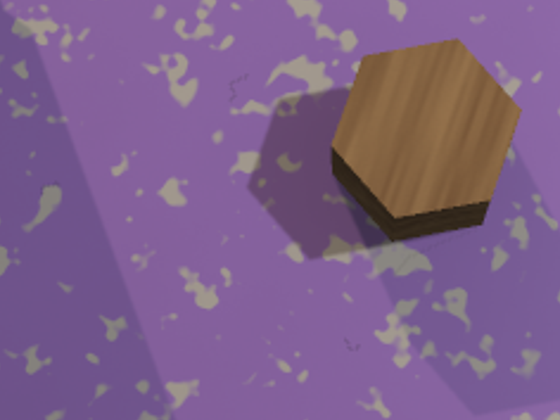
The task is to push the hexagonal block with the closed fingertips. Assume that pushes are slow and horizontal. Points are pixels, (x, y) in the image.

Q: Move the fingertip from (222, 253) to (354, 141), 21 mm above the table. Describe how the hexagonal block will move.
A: It slides, and turns clockwise by about 25° (seen from above).
